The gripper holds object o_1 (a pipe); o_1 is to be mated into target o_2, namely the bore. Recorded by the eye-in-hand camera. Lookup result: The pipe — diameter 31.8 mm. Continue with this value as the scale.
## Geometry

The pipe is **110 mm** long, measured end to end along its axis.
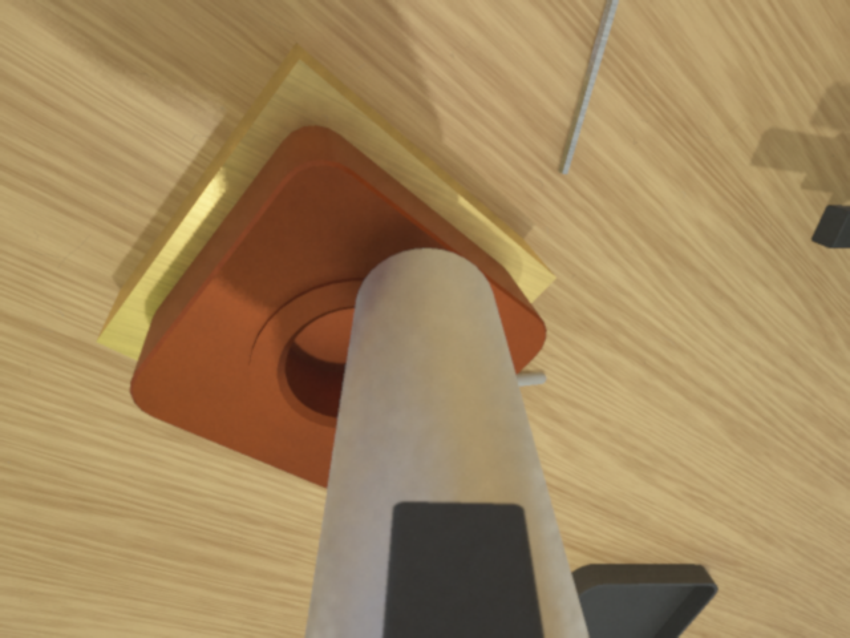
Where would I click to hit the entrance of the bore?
(356, 371)
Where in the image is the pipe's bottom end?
(425, 312)
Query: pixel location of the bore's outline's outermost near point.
(337, 315)
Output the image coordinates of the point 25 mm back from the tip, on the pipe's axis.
(429, 378)
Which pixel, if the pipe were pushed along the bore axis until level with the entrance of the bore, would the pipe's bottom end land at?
(414, 286)
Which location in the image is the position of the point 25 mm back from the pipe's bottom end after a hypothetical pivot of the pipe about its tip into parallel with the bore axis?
(453, 380)
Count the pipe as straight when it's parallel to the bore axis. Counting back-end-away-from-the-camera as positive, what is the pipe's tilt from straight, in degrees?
-4 degrees
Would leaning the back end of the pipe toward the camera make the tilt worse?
Yes
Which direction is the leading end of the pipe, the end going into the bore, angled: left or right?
right
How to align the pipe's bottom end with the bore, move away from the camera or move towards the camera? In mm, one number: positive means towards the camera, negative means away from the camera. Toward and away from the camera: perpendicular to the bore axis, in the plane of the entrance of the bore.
-20.0
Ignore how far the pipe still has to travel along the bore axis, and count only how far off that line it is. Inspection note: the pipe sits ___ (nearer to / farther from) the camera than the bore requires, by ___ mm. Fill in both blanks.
Nearer to, 20.0 mm
